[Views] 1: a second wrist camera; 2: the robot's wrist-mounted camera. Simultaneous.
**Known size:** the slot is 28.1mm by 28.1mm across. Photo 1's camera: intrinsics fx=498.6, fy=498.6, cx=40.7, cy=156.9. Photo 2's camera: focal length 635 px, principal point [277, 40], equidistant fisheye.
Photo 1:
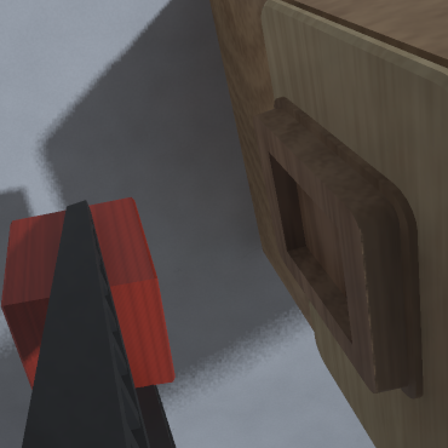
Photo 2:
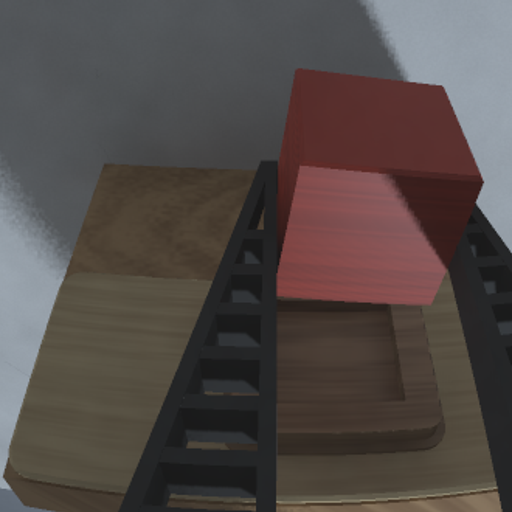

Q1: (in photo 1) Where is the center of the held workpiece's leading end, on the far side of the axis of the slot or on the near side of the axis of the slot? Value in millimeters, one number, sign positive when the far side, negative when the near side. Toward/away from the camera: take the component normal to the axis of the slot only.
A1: 0.4
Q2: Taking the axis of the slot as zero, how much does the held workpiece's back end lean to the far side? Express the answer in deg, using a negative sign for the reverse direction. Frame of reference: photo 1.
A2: -4
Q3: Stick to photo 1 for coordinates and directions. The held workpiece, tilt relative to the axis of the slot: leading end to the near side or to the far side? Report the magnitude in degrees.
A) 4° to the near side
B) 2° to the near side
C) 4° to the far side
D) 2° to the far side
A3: C
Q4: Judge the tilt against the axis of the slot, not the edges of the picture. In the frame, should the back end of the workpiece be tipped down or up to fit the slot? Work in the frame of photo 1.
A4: down
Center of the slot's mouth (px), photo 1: [307, 241]
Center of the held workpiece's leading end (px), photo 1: [153, 283]
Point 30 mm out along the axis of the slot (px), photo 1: [161, 282]
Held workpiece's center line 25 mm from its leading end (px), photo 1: [38, 304]
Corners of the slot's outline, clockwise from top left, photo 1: [268, 151], [338, 228], [352, 345], [286, 251]
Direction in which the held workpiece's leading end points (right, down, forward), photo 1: [0.97, -0.21, -0.12]
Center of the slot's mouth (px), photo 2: [332, 348]
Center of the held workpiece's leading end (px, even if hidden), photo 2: [346, 247]
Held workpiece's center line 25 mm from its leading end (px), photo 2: [378, 137]
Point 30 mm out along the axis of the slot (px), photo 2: [346, 255]
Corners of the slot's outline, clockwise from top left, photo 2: [267, 299], [389, 299], [405, 400], [266, 403]
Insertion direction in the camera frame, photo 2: [-0.03, 0.89, 0.45]
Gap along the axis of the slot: 31.5 mm
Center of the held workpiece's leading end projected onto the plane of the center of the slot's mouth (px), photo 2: [331, 347]
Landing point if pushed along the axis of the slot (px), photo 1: [307, 241]
